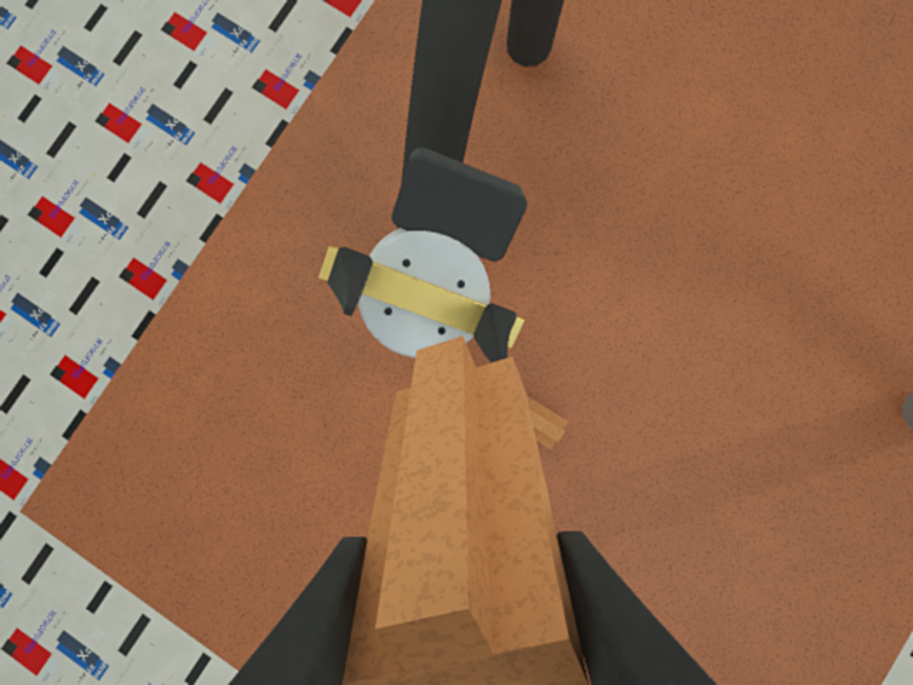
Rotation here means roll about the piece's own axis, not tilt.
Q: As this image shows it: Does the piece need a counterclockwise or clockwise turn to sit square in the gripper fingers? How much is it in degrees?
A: Clockwise, 18°

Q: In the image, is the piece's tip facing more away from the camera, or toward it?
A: Away
